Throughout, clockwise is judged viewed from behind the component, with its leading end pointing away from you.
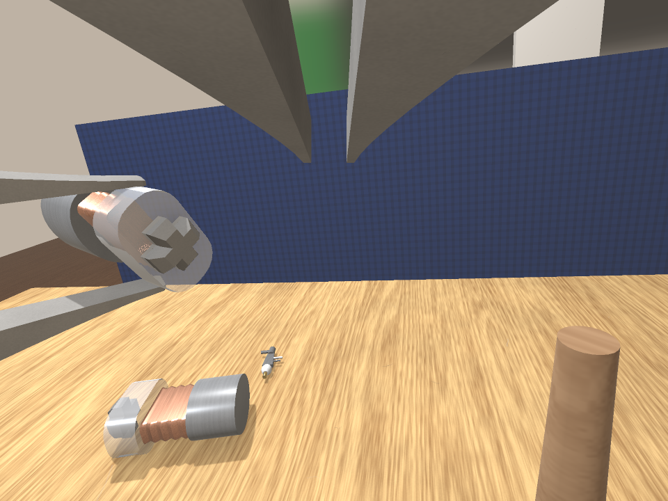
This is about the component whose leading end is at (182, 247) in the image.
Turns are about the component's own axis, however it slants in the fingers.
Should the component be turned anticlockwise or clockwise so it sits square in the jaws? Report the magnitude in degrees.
Anticlockwise, 30 degrees
